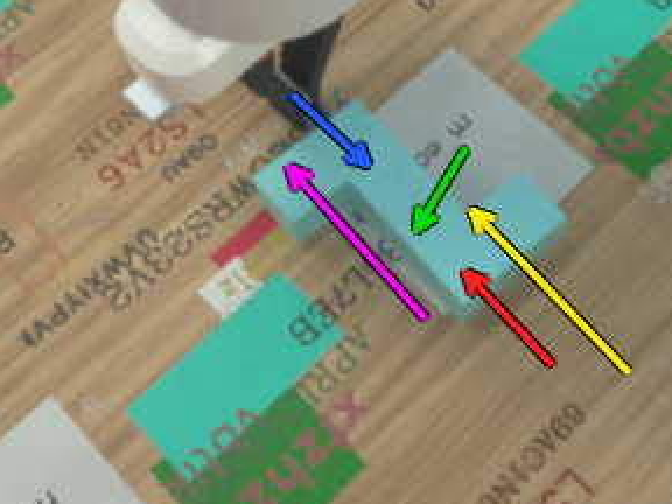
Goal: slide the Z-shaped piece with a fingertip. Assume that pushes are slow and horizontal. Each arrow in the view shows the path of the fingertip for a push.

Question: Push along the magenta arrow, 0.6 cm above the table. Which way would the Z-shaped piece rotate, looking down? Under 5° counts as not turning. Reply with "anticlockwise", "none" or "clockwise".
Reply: clockwise
